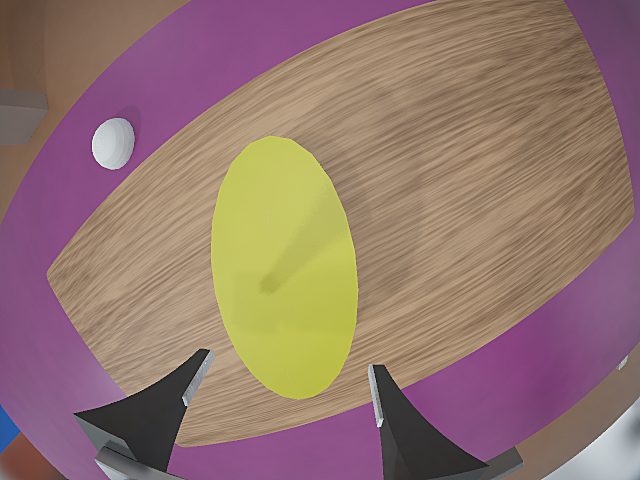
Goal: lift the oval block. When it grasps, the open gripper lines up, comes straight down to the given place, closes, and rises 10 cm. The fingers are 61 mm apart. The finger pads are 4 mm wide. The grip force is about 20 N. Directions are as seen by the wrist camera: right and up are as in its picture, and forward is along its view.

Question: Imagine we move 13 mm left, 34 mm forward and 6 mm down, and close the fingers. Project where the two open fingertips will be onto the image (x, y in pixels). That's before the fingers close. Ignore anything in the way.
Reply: (215, 337) and (330, 349)

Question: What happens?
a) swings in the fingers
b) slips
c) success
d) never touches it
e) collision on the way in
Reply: e

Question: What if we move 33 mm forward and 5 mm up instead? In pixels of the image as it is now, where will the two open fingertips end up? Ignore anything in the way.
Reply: (236, 319) and (357, 329)

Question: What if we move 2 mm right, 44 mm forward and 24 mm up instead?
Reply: (243, 280) and (358, 288)
